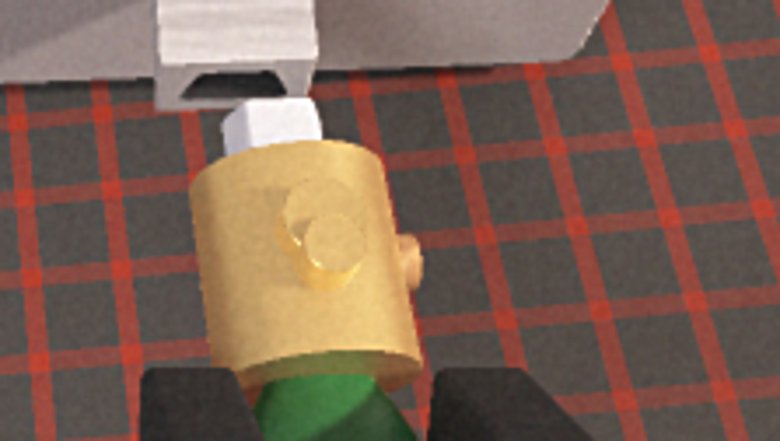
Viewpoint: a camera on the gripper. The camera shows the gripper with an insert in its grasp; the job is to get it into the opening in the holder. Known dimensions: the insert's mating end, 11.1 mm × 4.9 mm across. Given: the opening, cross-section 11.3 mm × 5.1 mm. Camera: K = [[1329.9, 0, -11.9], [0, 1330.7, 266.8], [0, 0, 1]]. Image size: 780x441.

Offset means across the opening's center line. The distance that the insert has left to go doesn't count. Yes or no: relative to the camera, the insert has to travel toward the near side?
Yes
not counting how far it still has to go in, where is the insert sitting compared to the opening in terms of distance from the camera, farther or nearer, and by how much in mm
farther, 3.2 mm
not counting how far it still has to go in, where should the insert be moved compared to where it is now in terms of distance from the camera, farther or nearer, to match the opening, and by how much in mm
nearer, 3.2 mm
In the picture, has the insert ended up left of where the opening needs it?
No
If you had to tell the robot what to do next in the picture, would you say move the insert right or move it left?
I'd say move it left.
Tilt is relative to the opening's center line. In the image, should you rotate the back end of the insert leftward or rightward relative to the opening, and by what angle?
Leftward, 3°
